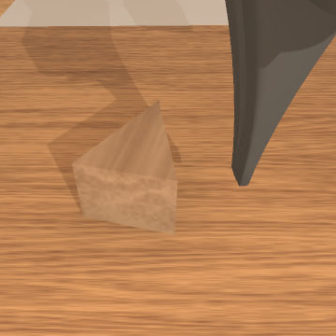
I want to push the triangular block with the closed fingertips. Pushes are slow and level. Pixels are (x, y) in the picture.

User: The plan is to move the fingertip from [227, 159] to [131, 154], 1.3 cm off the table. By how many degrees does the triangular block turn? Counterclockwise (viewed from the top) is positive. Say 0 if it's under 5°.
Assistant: 33
